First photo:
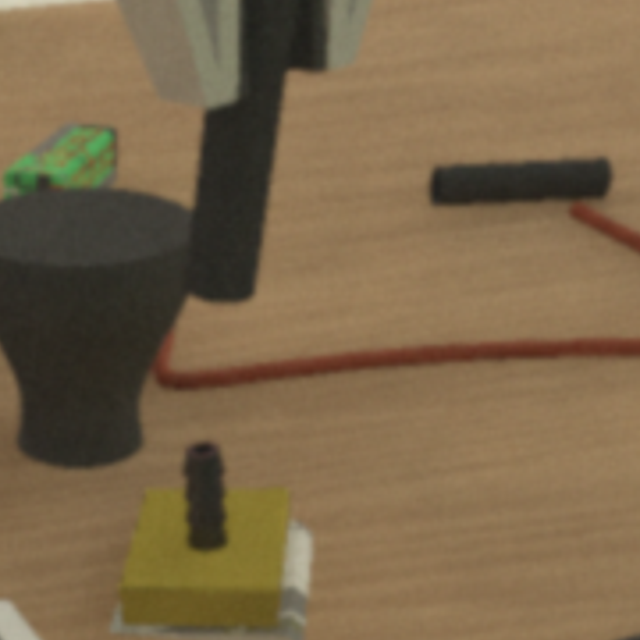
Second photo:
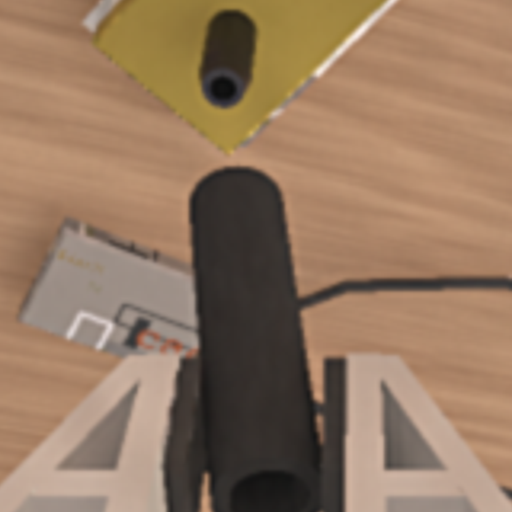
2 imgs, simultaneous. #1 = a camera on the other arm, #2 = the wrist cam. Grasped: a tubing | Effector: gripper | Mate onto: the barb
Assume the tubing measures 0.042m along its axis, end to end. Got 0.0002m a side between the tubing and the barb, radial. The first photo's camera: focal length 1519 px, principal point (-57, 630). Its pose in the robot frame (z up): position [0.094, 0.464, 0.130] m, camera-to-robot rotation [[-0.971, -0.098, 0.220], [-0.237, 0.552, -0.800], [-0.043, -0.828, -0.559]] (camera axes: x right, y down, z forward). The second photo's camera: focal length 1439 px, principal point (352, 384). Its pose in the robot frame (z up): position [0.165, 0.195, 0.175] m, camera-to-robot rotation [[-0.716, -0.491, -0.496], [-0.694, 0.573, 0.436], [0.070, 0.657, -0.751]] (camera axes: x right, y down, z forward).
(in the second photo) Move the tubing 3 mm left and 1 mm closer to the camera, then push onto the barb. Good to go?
No. Swing the tubing's tail end 8.1° left and 4.6° closer to the camera, pivoting on its leading end. Then make that move, and slide it straight on.
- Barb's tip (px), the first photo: (202, 449)
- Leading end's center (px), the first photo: (219, 291)
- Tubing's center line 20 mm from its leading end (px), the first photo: (237, 148)
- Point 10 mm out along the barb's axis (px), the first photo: (199, 387)
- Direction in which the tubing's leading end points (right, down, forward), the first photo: [-0.02, 0.83, 0.56]
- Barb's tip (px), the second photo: (223, 88)
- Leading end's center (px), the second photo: (236, 203)
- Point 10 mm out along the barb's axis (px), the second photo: (216, 128)
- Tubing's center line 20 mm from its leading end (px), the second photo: (249, 327)
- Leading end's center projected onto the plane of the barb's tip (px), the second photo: (249, 100)
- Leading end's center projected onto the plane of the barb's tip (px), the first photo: (225, 446)

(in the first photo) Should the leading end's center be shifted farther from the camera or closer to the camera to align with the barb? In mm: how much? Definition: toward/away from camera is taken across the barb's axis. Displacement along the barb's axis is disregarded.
1 mm closer

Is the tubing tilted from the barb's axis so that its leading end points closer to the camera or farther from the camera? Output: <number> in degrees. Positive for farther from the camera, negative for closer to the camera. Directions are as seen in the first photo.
0.4
